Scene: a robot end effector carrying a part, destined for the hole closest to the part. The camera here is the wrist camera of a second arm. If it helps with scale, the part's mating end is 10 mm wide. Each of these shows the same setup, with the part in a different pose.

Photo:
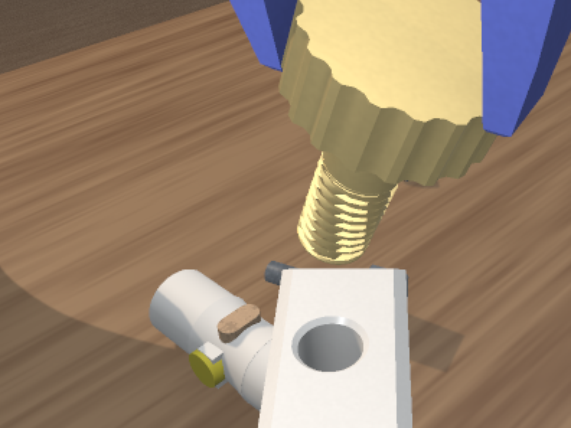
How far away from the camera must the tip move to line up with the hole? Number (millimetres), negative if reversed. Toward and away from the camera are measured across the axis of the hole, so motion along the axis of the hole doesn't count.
3.7

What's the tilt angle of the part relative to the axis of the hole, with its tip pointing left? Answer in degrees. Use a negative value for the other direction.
16

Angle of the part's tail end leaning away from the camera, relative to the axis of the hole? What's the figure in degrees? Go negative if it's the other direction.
-15

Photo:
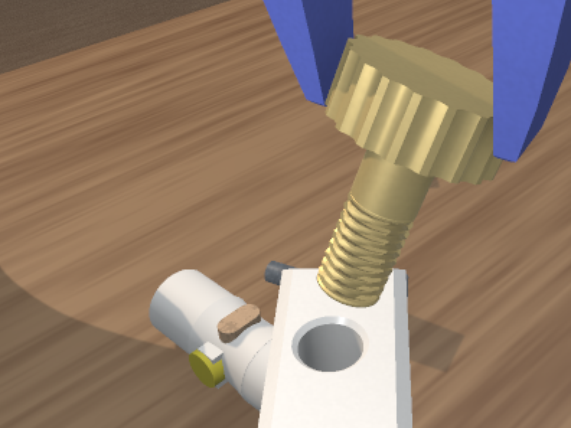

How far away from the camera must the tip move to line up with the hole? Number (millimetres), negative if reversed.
1.5

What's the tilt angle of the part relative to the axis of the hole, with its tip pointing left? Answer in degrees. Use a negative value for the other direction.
21

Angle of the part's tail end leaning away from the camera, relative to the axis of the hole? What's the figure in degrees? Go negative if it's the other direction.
8

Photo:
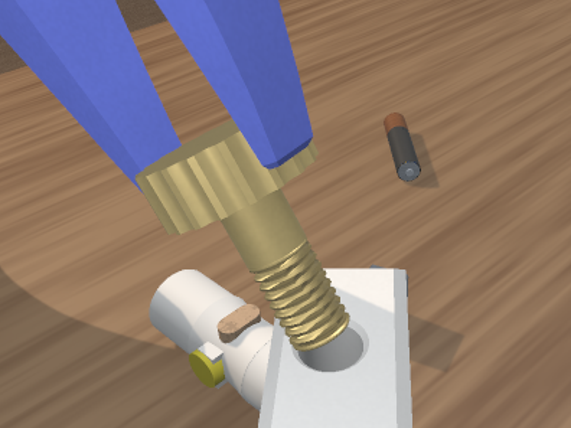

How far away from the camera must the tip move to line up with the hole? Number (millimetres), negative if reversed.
1.4

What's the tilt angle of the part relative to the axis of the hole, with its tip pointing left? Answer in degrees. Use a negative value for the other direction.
-24

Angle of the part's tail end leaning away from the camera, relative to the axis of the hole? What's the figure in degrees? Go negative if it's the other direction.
21

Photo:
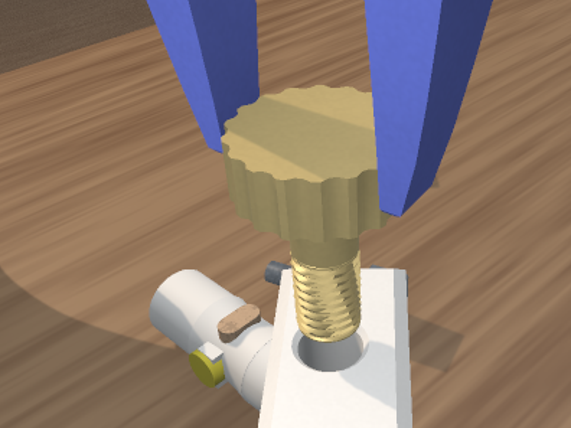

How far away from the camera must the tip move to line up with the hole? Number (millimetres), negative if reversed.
0.0

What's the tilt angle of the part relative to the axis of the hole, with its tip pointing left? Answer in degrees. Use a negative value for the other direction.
0

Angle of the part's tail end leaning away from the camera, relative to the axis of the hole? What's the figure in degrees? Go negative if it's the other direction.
0

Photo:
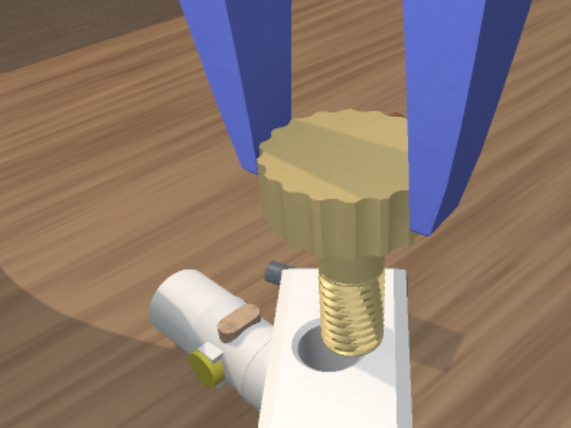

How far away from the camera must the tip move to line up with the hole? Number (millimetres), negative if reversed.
-1.1

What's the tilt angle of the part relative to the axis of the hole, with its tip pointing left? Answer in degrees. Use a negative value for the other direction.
1

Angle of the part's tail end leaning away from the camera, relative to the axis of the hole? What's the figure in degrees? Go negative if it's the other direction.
1
